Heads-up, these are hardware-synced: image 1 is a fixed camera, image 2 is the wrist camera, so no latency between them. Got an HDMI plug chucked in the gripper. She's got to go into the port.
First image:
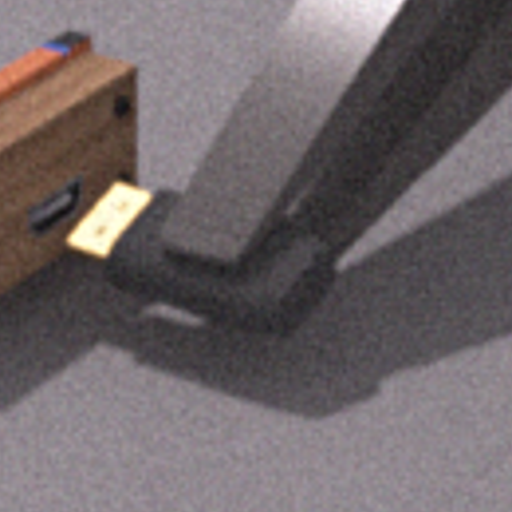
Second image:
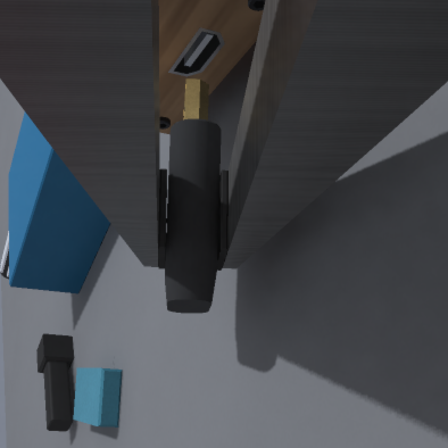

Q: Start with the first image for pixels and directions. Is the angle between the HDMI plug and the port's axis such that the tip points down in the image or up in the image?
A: Up
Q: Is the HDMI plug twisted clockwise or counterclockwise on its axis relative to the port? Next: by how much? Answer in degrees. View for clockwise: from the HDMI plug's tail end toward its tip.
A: Counterclockwise, 21 degrees
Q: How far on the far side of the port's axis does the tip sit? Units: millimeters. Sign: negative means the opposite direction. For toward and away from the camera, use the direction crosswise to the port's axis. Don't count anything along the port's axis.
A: -0.9
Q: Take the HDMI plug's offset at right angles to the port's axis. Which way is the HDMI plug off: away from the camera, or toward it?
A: toward
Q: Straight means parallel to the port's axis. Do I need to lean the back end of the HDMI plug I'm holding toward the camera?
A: No.
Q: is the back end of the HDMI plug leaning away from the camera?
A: no
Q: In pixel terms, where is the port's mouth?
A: (55, 209)
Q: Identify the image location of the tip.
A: (94, 222)
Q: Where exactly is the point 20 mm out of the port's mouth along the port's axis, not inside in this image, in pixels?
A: (158, 236)
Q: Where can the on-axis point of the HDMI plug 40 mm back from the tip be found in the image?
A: (293, 288)
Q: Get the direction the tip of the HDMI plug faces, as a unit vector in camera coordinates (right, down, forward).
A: [-0.78, -0.25, 0.57]
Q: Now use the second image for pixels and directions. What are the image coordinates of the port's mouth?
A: (198, 54)
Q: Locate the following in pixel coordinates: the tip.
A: (196, 94)
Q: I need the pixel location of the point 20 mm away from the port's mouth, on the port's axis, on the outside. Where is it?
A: (198, 146)
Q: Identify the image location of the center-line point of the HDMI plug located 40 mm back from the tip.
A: (189, 293)
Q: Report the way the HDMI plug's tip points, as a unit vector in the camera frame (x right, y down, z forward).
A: [0.04, -0.99, 0.12]
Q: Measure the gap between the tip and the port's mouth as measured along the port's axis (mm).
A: 8.3 mm
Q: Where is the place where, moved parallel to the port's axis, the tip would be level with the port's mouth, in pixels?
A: (196, 57)
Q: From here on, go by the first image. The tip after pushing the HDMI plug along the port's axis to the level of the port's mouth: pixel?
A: (52, 211)
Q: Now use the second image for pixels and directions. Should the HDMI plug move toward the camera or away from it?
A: toward
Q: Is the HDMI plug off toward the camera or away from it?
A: away
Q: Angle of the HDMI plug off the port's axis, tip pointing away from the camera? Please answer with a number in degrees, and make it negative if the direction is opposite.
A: -5
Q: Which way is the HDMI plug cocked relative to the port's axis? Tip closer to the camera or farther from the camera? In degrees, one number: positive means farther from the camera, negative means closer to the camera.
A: -5
